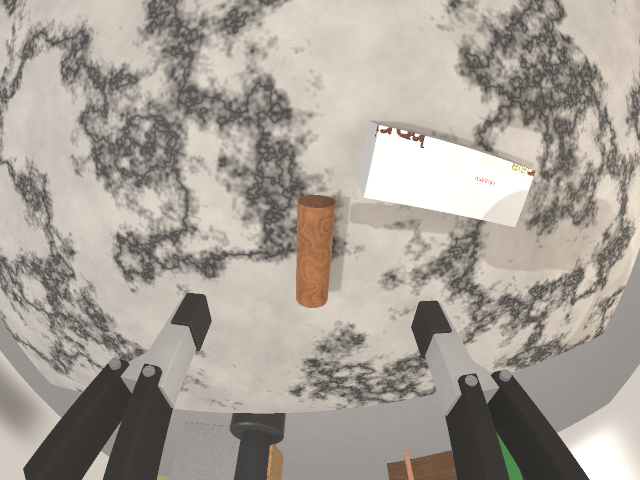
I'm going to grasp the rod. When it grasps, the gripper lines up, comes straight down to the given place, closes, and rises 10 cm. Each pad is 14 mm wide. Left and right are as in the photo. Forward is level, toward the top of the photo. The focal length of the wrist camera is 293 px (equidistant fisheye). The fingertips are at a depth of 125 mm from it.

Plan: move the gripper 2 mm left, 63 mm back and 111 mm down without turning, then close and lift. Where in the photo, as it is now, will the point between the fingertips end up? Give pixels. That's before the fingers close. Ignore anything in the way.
(313, 282)

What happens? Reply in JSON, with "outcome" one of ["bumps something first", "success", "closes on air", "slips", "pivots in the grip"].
{"outcome": "success"}

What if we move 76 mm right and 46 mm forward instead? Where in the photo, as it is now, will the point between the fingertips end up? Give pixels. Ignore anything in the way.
(499, 218)

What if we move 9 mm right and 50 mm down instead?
(329, 256)
